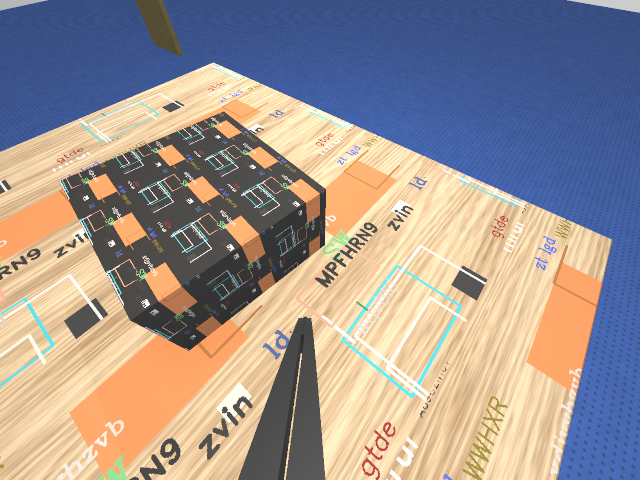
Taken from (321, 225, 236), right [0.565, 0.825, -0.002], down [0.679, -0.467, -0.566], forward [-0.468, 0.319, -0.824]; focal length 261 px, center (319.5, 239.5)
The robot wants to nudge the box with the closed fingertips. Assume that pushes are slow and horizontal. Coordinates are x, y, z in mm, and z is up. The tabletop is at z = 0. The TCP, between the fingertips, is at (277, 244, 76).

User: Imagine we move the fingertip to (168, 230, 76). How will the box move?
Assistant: It slides along with almost no turn.

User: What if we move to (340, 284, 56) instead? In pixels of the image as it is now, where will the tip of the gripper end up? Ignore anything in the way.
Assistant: (418, 384)

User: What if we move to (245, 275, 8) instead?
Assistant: (318, 298)

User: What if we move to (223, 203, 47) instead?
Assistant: (222, 307)

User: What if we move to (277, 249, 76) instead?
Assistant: (312, 320)

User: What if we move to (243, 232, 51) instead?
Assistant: (267, 306)

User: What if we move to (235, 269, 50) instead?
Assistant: (304, 273)

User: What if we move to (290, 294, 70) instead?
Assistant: (380, 301)

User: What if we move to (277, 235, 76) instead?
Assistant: (293, 333)
